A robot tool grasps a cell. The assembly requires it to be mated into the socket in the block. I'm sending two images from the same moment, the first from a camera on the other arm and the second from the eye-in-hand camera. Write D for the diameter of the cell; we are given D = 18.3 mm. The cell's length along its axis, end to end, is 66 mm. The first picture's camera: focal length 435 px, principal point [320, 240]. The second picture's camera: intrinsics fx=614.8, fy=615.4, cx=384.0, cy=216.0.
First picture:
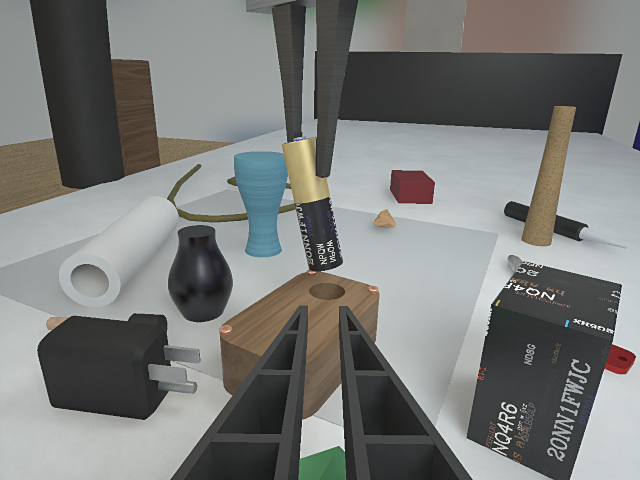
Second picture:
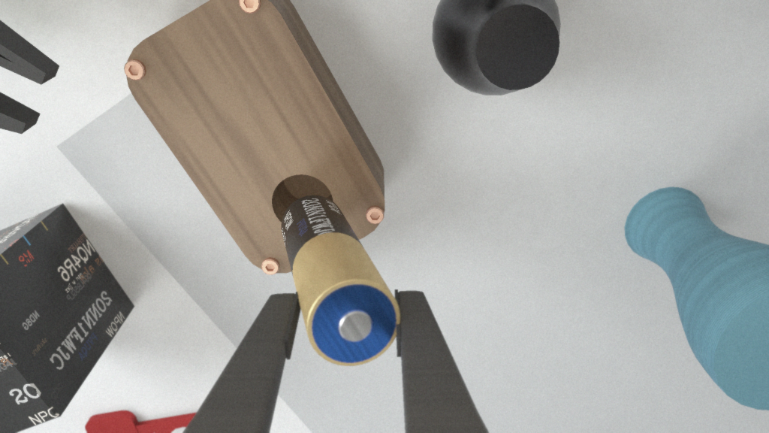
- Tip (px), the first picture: [326, 265]
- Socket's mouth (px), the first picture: [327, 291]
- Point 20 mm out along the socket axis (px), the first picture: [328, 255]
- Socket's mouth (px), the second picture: [302, 203]
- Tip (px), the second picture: [312, 225]
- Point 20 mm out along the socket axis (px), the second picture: [294, 231]
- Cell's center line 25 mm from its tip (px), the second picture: [325, 254]
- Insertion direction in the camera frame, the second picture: [-0.01, -0.40, 0.91]
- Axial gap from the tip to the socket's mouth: 12.4 mm
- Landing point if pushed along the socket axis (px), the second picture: [316, 208]
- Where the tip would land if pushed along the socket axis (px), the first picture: [325, 286]
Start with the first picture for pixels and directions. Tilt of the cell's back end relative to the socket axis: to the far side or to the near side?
Far side
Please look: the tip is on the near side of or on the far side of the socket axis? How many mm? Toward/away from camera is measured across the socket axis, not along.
4.6 mm to the far side
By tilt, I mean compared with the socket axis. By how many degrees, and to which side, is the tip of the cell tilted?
13° to the right
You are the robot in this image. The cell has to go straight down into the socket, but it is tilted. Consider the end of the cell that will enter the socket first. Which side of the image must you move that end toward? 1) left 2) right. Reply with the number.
1
